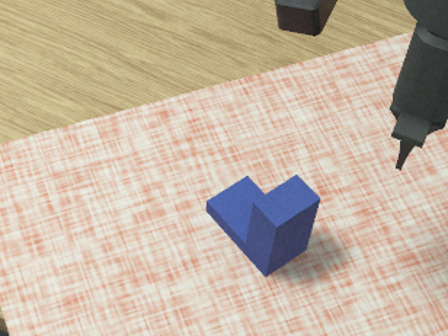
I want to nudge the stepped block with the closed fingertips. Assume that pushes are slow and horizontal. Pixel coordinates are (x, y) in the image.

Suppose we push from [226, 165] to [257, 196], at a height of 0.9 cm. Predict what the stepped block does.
It slides, and turns clockwise by about 5° (seen from above).
